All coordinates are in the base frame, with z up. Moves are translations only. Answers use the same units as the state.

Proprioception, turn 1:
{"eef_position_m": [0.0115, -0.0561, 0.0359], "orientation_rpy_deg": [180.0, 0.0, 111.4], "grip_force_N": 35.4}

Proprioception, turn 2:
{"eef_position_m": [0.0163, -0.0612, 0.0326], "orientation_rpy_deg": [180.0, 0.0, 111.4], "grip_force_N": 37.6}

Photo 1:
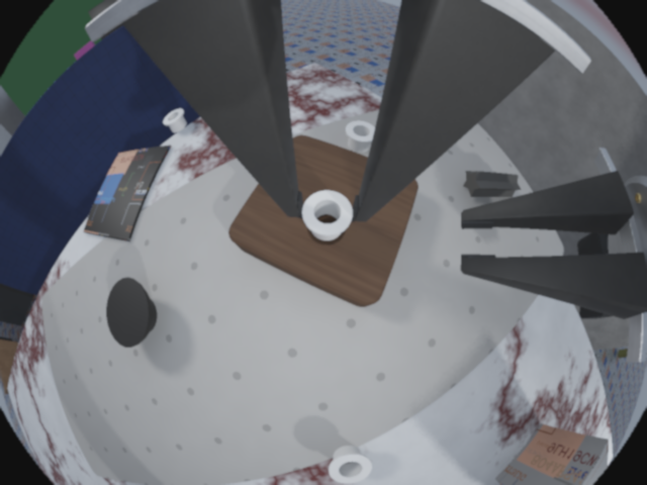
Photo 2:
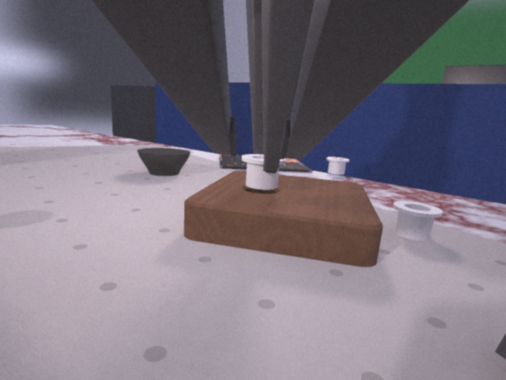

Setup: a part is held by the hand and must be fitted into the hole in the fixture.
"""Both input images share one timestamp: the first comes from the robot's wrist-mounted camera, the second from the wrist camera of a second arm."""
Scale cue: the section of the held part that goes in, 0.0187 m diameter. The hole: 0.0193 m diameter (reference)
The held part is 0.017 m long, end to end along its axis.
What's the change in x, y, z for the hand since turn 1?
[0.0048, -0.0051, -0.0033]
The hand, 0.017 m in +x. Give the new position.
[0.0333, -0.0612, 0.0326]
